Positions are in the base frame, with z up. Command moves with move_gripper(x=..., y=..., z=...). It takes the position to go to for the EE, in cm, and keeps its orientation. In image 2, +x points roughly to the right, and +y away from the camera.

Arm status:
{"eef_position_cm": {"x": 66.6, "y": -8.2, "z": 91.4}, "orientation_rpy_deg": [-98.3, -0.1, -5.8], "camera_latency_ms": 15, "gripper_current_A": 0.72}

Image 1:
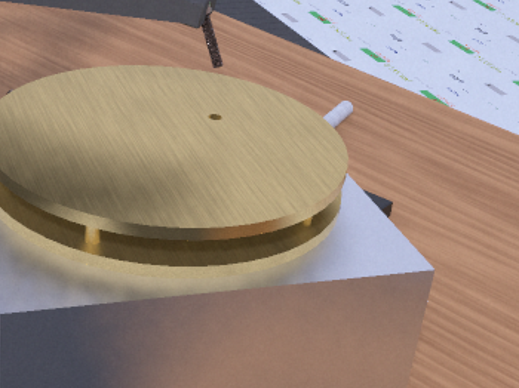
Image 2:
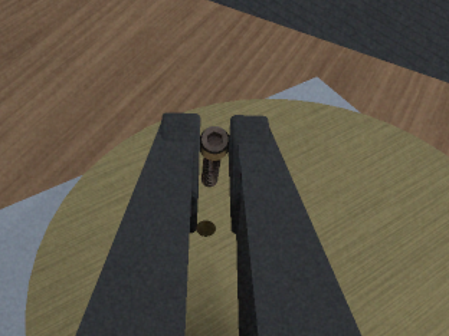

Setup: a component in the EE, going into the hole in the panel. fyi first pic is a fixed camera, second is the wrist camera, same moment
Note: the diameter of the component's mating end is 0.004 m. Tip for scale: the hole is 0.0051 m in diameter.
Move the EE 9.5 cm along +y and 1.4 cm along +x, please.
move_gripper(x=68.0, y=1.3, z=91.4)
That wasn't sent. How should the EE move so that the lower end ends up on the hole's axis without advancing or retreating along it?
move_gripper(x=66.6, y=-8.1, z=91.4)
